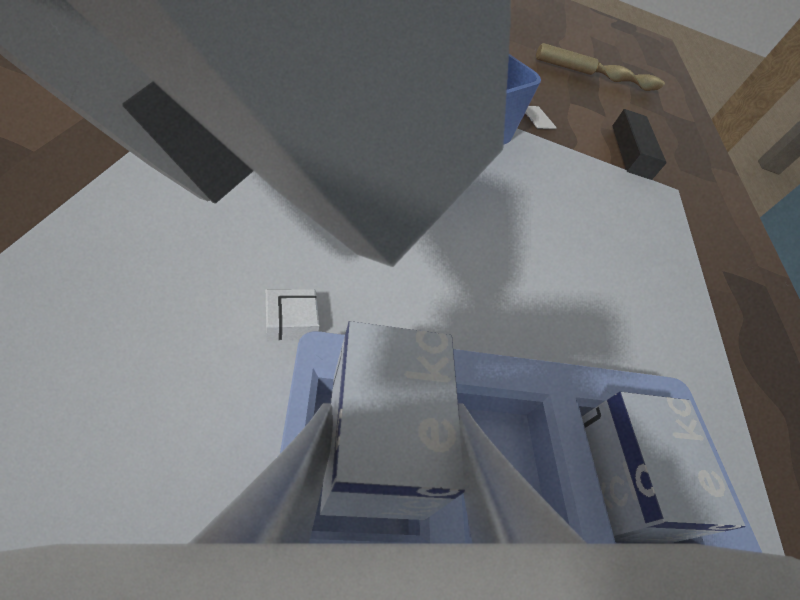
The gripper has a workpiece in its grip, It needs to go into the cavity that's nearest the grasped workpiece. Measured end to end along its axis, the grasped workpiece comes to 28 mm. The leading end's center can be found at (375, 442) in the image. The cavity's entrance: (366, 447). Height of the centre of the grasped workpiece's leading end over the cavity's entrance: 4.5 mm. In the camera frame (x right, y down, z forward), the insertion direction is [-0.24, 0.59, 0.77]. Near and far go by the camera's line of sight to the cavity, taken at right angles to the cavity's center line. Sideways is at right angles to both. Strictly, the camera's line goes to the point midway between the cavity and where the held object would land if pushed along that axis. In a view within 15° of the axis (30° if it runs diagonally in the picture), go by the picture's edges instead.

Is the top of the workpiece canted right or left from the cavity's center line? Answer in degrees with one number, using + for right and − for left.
0
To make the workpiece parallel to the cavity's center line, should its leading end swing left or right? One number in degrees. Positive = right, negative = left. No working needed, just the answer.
0
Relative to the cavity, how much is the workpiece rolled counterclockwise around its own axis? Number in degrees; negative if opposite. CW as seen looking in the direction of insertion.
0
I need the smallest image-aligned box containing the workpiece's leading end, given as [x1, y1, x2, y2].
[319, 376, 424, 520]
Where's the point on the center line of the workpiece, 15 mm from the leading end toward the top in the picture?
(388, 421)
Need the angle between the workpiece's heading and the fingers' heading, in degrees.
54
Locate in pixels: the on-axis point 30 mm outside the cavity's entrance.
(391, 402)
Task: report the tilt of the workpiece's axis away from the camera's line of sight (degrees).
22
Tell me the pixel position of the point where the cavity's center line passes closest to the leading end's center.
(369, 442)
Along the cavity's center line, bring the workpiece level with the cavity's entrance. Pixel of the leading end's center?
(372, 448)
